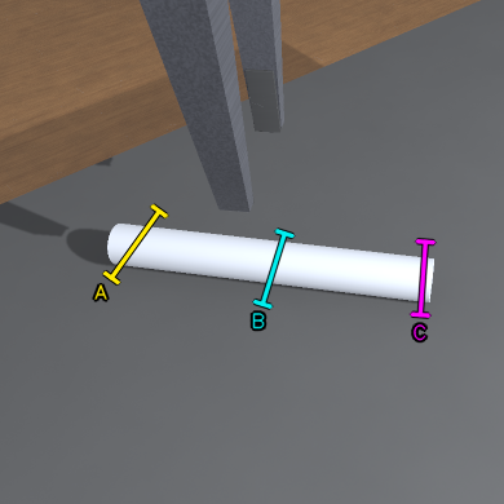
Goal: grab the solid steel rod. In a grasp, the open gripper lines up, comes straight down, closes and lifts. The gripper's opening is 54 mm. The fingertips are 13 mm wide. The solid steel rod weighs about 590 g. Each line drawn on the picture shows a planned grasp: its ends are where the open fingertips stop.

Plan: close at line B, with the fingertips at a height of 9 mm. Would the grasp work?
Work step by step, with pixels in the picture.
Open fingertips: (262, 304) and (284, 233)
Way in: clear.
The fingers overlap it by 15 mm from their tips.
Width at the pads: 23 mm
Once gripped, the pads press on it head-on.
Weight: about 590 g
Center of mass: (269, 261), 2 mm horizontally from the middle of where it's gripped
The pads can hold that.
Answer: Yes.
